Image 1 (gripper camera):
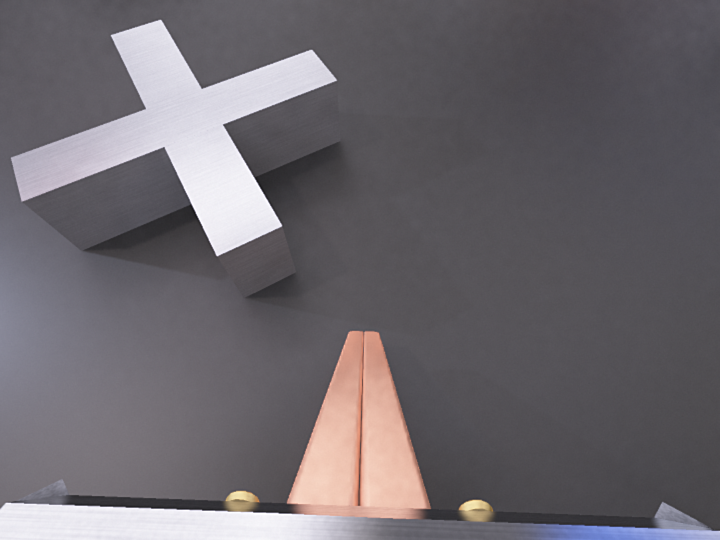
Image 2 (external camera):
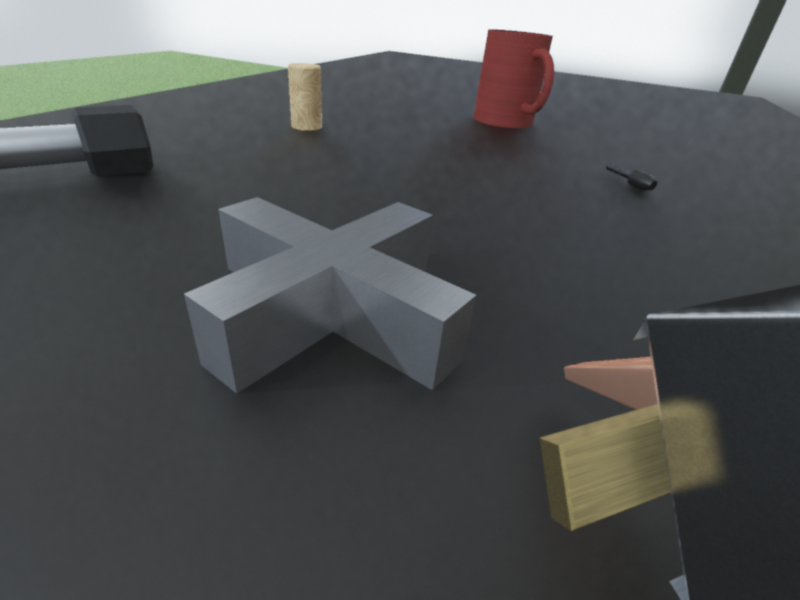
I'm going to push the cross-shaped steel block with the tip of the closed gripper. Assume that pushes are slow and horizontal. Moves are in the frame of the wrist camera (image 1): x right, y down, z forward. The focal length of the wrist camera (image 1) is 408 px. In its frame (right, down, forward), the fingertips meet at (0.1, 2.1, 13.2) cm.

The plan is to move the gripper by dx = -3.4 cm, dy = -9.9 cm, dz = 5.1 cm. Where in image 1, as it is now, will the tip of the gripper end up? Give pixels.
(286, 96)

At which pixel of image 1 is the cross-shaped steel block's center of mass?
(199, 148)

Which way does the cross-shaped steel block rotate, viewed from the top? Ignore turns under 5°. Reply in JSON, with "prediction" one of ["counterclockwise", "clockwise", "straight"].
{"prediction": "counterclockwise"}

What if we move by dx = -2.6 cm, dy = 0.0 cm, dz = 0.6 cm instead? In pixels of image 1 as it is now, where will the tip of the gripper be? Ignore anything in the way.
(287, 333)

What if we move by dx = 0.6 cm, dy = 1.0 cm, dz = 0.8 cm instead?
(380, 361)

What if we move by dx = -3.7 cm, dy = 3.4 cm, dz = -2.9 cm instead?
(217, 492)
